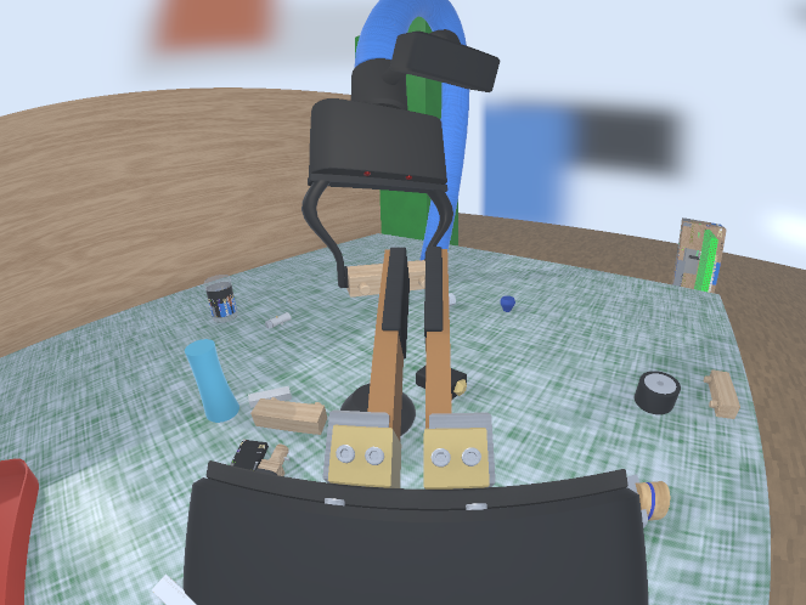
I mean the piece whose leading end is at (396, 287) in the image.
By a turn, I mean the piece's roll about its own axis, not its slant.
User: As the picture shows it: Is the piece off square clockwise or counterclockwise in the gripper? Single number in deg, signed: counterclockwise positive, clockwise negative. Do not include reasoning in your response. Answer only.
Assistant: 6
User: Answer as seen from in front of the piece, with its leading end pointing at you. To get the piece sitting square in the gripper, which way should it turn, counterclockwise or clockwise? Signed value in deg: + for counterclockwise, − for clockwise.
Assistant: -6
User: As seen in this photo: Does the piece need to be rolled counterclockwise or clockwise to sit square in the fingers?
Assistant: clockwise
